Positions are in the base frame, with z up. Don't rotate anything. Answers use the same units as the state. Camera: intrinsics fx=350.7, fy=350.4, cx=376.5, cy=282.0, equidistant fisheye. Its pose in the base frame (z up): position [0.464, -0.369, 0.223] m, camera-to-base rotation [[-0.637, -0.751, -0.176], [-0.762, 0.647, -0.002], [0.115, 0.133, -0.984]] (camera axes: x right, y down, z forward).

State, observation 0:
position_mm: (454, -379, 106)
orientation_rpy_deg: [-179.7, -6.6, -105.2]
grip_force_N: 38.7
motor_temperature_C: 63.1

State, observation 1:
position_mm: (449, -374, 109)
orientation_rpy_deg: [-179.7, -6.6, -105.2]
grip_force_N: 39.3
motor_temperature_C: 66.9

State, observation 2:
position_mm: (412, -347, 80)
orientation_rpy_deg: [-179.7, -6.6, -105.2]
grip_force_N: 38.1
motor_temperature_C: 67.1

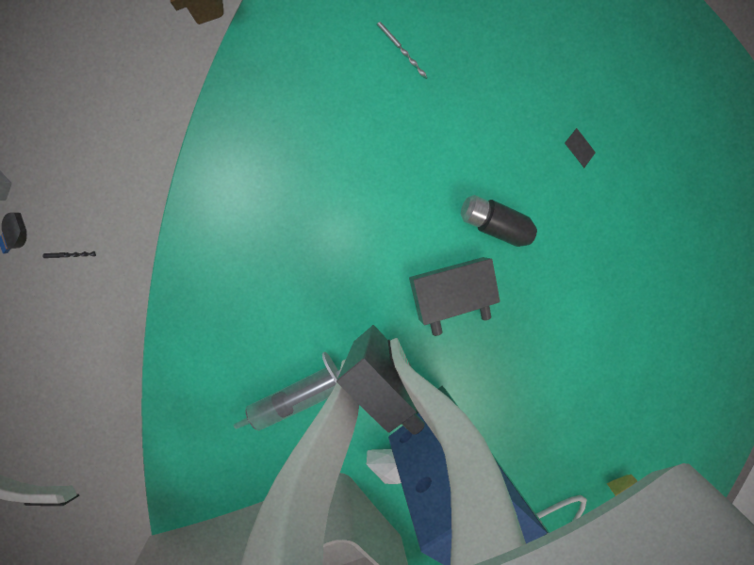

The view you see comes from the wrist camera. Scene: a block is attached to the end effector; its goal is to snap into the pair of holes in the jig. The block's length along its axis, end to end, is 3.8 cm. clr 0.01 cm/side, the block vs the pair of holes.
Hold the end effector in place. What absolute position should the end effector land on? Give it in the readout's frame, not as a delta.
(412, -347, 80)

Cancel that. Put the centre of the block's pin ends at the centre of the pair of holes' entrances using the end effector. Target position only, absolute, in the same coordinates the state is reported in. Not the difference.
(407, -336, 100)

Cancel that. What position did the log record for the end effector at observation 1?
(449, -374, 109)
